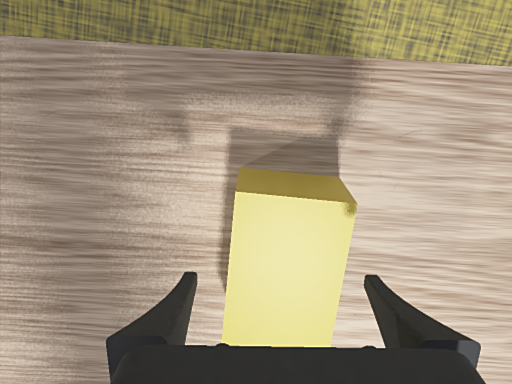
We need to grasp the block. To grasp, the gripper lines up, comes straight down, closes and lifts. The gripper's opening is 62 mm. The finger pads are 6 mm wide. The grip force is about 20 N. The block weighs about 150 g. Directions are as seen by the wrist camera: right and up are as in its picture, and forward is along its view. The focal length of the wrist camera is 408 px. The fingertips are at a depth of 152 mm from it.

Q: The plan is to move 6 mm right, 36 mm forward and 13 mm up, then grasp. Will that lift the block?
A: Yes

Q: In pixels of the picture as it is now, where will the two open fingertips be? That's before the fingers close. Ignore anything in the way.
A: [221, 233] and [356, 235]

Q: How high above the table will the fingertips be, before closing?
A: 34 mm

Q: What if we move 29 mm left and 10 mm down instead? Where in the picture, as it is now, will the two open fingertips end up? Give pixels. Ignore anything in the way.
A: [118, 303] and [285, 306]

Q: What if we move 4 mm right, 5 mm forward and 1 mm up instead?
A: [209, 272] and [371, 275]
